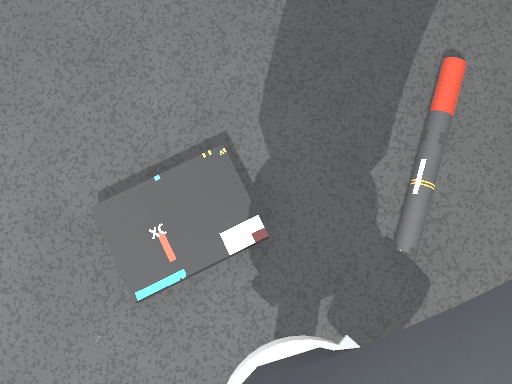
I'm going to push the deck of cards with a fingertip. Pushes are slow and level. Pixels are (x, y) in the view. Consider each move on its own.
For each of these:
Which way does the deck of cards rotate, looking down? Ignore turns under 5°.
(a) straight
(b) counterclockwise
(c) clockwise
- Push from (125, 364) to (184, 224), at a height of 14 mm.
c
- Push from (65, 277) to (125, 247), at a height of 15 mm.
a
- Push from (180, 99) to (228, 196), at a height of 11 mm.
c
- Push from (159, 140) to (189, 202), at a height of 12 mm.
c
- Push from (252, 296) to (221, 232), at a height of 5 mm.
b
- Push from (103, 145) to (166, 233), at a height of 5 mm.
b
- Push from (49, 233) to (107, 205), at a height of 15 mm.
c
